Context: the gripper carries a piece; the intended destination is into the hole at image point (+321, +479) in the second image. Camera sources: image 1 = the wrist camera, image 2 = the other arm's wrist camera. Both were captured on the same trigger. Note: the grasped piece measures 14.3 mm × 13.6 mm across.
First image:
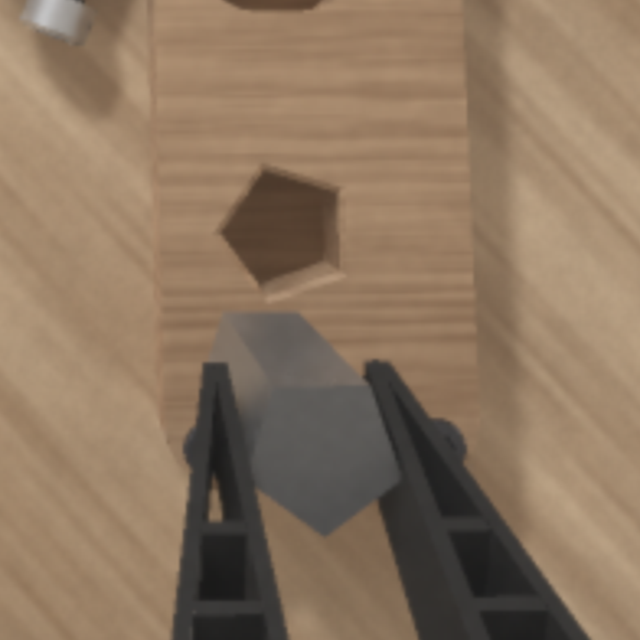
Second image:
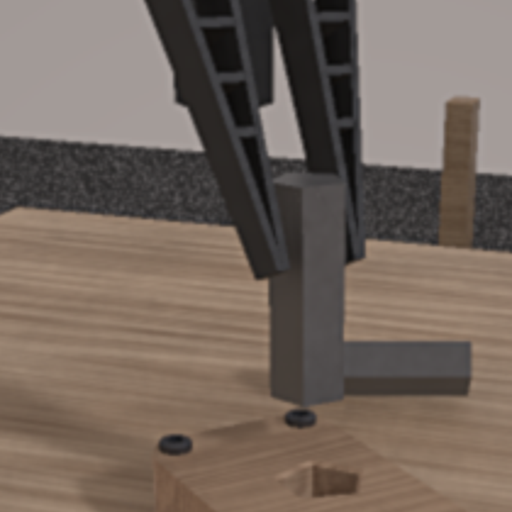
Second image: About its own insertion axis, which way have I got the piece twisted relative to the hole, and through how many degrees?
Counterclockwise, through 18 degrees.

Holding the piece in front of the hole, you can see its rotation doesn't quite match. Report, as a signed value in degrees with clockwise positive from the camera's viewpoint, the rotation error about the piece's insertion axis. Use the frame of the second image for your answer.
-18 degrees

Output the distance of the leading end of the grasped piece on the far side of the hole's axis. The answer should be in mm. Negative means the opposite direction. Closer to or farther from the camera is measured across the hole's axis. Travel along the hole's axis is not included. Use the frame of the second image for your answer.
15

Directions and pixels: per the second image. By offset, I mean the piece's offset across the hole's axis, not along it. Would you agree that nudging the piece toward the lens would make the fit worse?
No

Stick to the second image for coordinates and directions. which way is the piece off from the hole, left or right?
left

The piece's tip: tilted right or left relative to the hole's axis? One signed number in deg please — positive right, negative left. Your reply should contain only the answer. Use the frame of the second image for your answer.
0

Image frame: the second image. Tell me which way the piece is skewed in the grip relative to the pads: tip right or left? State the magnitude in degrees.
0°
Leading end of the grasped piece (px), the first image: (261, 363)
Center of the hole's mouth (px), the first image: (286, 233)
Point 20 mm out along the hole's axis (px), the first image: (315, 248)
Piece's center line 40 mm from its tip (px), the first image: (320, 449)
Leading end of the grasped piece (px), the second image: (308, 394)
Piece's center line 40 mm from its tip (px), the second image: (307, 187)
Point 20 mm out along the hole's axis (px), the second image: (322, 379)
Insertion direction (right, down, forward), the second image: [-0.01, 0.90, 0.43]
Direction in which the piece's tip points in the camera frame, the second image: [-0.01, 0.92, 0.40]
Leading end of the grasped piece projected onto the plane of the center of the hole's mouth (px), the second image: (308, 447)
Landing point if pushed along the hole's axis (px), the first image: (248, 348)
